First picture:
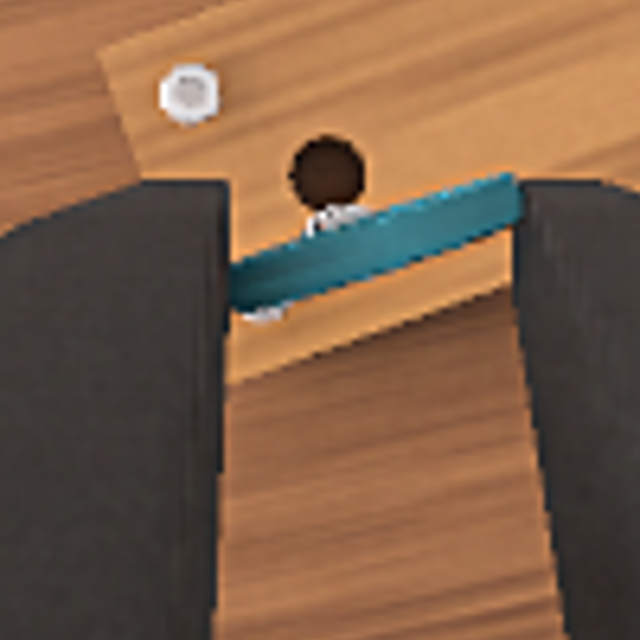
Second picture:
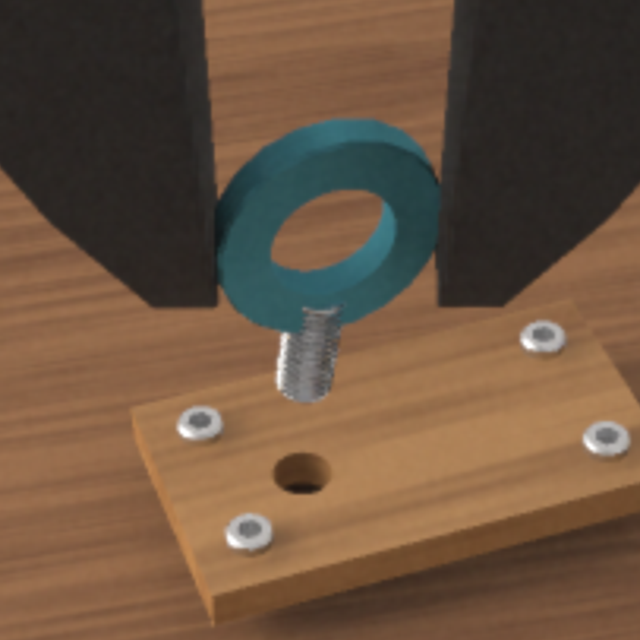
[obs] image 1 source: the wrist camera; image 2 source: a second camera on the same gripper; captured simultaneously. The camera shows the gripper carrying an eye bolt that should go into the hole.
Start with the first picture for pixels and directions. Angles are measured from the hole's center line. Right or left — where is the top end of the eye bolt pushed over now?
It is pushed over to the right.
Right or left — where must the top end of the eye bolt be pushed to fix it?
It must be pushed to the left.
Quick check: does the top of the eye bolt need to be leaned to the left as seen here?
Yes.
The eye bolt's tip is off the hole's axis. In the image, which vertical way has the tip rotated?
Up
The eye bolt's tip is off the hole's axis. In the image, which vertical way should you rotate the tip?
Down
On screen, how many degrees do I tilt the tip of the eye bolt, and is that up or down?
2°, down
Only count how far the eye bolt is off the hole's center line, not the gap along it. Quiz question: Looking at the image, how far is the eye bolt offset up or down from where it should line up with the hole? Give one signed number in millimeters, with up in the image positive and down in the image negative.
-5.9 mm
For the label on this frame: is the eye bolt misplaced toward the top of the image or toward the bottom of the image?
Bottom
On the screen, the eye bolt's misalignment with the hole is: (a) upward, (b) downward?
(b) downward
